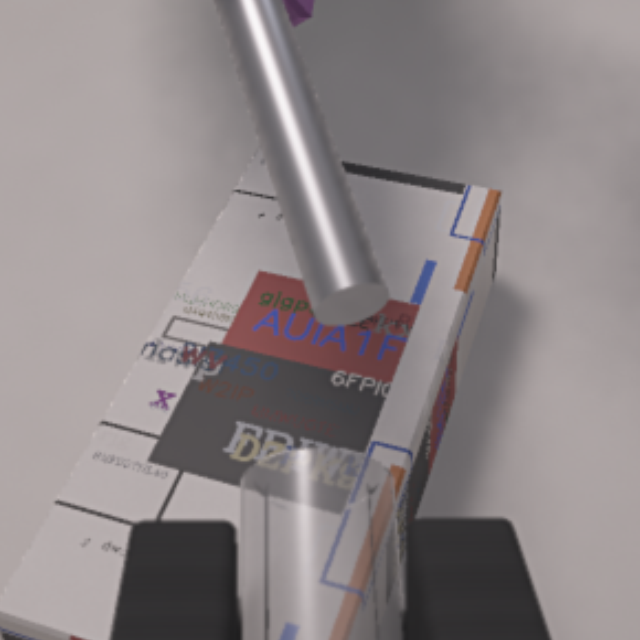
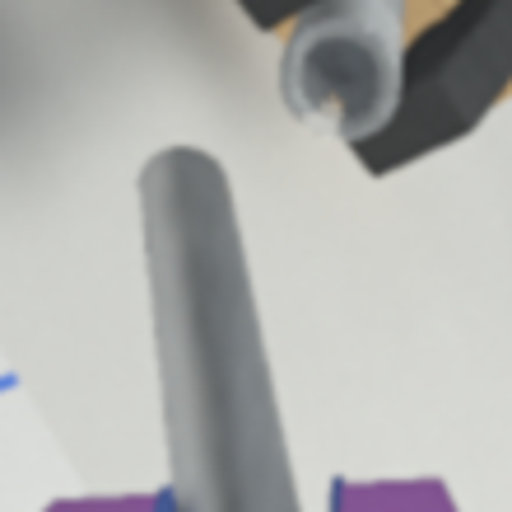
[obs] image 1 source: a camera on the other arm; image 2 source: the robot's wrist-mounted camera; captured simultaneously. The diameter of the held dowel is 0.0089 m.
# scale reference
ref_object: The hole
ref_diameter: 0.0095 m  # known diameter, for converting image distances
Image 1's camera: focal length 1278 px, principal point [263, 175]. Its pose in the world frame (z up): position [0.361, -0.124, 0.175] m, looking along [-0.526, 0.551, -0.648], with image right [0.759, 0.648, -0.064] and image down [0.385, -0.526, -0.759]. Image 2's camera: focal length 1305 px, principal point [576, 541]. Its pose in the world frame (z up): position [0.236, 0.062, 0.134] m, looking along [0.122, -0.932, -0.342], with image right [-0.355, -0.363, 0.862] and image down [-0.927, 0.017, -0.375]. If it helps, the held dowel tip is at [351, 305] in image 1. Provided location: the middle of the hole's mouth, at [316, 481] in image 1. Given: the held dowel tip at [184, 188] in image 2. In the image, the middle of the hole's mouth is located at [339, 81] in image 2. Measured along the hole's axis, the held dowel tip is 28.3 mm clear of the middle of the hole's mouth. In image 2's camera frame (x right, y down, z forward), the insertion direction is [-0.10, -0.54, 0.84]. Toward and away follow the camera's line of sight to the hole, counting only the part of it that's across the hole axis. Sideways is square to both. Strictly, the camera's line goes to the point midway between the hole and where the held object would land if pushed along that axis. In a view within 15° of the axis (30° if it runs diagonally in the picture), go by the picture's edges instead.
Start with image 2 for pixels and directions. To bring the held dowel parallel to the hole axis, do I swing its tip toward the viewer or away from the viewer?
Away

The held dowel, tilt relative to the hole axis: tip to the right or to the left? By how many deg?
Left, 14 deg

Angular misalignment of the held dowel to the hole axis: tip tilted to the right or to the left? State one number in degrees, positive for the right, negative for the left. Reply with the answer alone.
-14

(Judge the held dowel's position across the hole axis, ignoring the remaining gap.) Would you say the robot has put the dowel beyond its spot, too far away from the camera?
Yes
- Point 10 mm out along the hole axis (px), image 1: [313, 385]
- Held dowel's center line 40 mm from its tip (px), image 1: [264, 48]
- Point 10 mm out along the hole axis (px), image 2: [334, 103]
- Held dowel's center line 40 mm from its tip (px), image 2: [223, 425]
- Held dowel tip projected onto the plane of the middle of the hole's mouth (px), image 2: [221, 113]
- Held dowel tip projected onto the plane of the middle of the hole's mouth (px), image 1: [365, 542]
